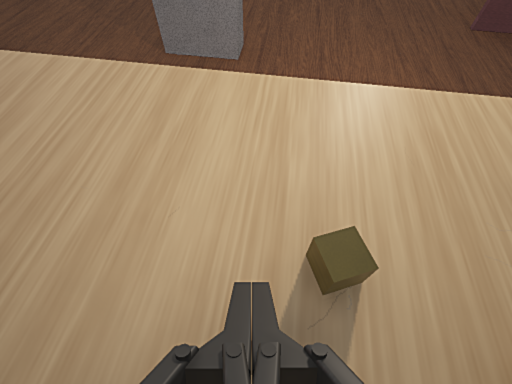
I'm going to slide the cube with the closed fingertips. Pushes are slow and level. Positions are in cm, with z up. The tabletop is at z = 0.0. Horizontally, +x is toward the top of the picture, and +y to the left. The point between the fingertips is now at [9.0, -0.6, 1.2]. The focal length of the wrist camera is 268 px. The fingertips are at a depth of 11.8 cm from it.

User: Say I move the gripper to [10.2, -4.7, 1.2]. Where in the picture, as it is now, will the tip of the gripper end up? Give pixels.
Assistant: [339, 275]

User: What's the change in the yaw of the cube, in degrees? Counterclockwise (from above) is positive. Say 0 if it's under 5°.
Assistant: 26

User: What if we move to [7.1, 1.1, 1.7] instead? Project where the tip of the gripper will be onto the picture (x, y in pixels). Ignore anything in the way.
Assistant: [206, 352]

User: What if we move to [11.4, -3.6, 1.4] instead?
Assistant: [313, 249]

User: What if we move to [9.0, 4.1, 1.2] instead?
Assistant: [144, 303]

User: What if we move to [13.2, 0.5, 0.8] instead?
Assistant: [232, 223]
